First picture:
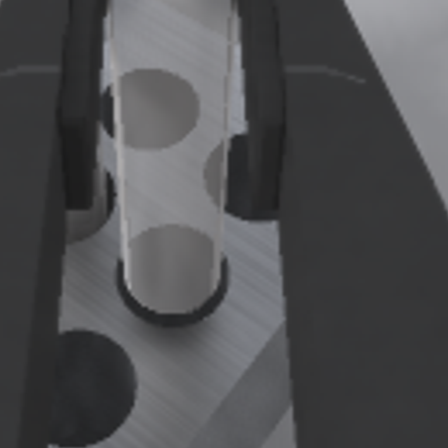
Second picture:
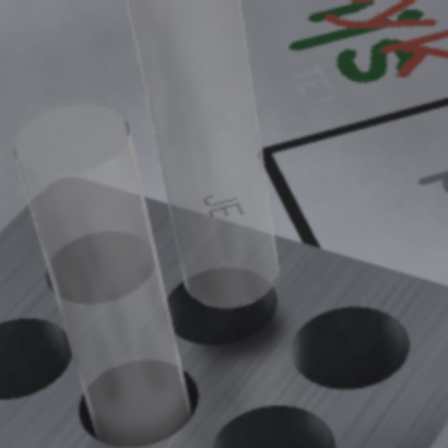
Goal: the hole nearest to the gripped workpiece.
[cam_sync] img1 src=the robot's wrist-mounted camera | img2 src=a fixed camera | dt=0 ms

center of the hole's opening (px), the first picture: (172, 274)
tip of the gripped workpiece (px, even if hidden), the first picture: (172, 273)
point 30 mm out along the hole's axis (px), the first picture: (172, 164)
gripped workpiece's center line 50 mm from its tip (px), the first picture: (172, 63)
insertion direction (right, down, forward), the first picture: [0.00, 0.67, 0.74]
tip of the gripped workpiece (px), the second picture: (232, 279)
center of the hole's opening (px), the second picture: (220, 305)
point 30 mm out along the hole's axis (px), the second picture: (191, 147)
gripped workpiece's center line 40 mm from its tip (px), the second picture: (192, 53)
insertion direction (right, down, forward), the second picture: [0.10, 0.67, 0.73]
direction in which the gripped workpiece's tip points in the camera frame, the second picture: [0.10, 0.67, 0.73]
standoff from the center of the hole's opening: 5 mm
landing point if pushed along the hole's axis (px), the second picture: (236, 302)
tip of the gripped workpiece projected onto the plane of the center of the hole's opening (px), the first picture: (172, 288)

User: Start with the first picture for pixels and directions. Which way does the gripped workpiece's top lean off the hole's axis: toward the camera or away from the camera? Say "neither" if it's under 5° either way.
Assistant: neither

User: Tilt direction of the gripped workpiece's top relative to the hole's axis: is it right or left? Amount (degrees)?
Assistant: 0.0°

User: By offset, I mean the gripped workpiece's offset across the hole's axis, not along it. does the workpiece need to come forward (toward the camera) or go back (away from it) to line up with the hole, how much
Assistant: back, 2 mm

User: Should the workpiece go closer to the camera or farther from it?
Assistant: Farther
